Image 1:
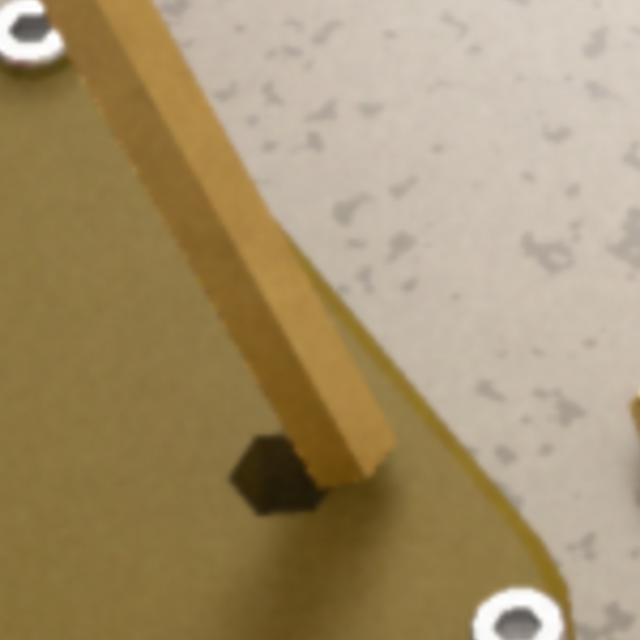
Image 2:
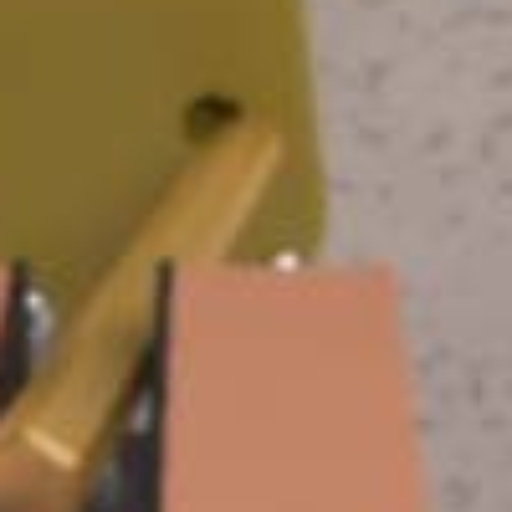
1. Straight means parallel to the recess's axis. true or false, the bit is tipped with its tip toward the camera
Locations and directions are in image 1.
true
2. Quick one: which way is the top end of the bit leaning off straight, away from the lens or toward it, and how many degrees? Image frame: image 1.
Away from the lens, 15°
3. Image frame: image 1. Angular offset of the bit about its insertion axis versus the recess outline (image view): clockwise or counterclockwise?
clockwise
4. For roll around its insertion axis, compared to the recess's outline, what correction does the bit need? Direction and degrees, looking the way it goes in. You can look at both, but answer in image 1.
Counterclockwise 8°
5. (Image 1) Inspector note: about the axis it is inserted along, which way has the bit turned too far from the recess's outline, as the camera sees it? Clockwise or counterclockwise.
clockwise
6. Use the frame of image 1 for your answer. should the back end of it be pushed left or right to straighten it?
right
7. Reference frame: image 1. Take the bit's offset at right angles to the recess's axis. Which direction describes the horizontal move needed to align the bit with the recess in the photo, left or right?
Left
